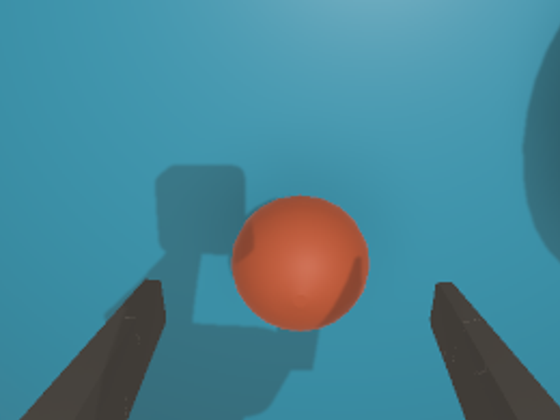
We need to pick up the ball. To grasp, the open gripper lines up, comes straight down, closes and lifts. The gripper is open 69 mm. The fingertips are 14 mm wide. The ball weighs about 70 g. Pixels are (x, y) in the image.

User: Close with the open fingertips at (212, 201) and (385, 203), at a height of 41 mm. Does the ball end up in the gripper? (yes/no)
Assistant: no
